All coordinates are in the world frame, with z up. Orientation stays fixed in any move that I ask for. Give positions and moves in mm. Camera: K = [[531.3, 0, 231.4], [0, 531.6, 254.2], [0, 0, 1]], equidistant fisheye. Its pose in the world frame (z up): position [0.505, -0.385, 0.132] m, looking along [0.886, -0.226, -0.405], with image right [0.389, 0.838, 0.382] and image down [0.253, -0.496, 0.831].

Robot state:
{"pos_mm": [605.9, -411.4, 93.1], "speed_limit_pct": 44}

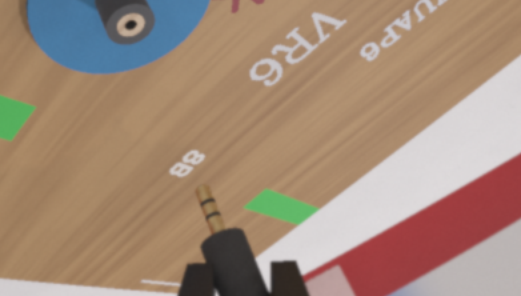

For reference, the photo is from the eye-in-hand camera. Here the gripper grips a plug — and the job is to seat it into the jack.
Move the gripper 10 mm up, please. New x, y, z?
[605.9, -411.4, 103.1]
